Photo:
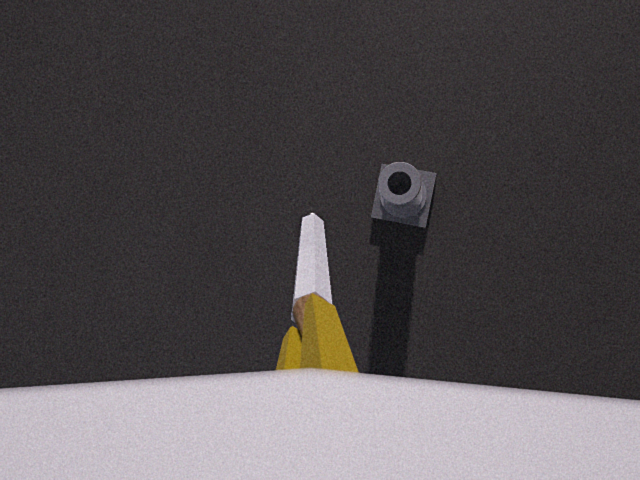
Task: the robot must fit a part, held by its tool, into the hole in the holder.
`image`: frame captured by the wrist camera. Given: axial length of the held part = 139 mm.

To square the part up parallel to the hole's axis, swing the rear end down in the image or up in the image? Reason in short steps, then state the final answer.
Lower end at [312, 219]
50 mm back along its center line: [311, 244]
If it were straight, that would be at [282, 206]
The difference has a component of 38.5 px down in the image
At about 3.07 px/mm, that's 38.5 / 3.07 = 12.5 mm
Its rear end leans asin(12.5 / 50) = 14° that way, so its lower end points up in the image
Answer: Up
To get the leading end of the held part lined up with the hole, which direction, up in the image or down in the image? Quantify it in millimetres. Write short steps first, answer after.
Lower end at [312, 219], hole at [399, 183]
Gap along the axis ≈ 13.6 mm
Pushed straight in, it lands at [318, 221]
Its miss has a component of 37.0 px down in the image
Scale that way ≈ 2.34 px/mm
Offset = 37.0 / 2.34 = 15.8 mm
Answer: Up, 15.8 mm
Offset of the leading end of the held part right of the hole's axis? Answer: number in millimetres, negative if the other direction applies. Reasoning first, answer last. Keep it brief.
Lower end at [312, 219], hole at [399, 183]
Gap along the axis ≈ 13.6 mm
Pushed straight in, it lands at [318, 221]
Its miss has a component of 81.5 px left
Scale that way ≈ 2.34 px/mm
Offset = 81.5 / 2.34 = 34.8 mm
Answer: -34.8
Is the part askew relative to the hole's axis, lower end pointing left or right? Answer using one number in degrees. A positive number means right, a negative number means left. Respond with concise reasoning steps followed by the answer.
Lower end at [312, 219]
50 mm back along its center line: [311, 244]
If it were straight, that would be at [282, 206]
The difference has a component of 27.8 px right
At about 3.01 px/mm, that's 27.8 / 3.01 = 9.2 mm
Its rear end leans asin(9.2 / 50) = 11° that way, so its lower end points left
Answer: -11
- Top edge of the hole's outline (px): [399, 171]
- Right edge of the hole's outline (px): [411, 182]
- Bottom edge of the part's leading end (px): [312, 228]
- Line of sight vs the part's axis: 10°
